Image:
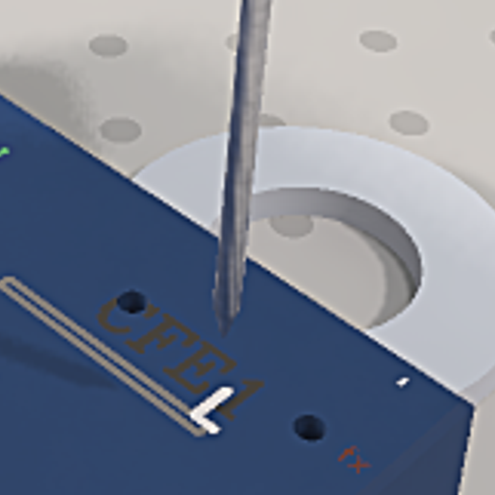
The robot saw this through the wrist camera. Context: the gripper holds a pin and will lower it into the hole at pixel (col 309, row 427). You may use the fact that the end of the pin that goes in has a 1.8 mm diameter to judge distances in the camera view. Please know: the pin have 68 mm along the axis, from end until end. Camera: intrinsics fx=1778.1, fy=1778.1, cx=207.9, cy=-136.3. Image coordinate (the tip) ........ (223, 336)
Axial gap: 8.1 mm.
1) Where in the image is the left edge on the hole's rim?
(292, 425)

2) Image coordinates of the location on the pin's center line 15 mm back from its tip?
(241, 156)

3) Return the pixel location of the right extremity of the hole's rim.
(326, 430)

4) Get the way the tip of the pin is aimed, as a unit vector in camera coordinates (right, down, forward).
[-0.07, 0.88, 0.48]

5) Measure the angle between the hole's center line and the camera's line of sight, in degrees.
44.4

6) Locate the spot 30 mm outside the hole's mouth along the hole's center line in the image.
(357, 69)

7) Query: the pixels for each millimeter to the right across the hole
14.6

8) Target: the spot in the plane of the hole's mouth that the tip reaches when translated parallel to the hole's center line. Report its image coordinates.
(215, 425)

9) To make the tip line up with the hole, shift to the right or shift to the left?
right

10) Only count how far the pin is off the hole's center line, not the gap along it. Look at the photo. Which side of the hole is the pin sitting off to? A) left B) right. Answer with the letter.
A

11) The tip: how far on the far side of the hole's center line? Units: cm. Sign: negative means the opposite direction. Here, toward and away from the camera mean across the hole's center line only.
-0.09

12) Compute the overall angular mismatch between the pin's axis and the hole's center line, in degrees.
0.0
